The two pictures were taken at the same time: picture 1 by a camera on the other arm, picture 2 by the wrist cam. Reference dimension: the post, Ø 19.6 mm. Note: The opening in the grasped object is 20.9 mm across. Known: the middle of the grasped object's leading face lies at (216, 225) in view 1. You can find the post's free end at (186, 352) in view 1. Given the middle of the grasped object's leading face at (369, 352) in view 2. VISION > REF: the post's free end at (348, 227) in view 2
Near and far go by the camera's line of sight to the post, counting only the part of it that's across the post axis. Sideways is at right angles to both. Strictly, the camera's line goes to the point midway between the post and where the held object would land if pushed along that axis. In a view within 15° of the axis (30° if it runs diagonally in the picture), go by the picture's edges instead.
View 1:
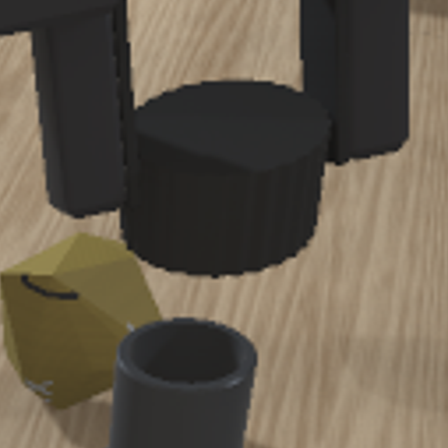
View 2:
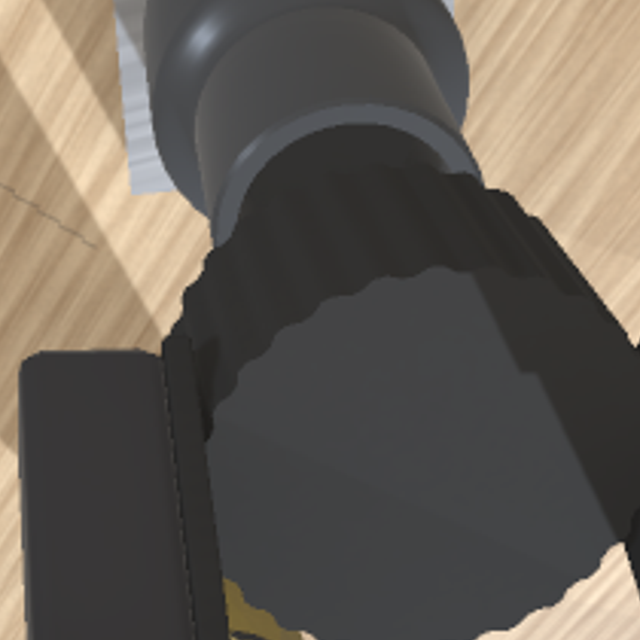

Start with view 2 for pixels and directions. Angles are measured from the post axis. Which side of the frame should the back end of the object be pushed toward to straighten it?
Left
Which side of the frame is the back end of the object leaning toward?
Right
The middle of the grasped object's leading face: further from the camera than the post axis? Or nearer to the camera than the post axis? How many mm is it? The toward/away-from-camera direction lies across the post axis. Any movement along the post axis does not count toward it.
1.5 mm nearer
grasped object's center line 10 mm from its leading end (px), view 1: (222, 153)
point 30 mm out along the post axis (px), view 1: (212, 144)
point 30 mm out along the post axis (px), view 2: (425, 466)
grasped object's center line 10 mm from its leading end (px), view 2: (409, 438)
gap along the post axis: 19.3 mm
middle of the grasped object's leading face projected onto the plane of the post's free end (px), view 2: (327, 214)
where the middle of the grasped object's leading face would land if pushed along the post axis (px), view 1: (199, 354)
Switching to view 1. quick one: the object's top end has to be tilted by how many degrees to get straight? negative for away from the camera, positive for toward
-3°
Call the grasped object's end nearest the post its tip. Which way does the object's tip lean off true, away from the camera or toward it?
Away
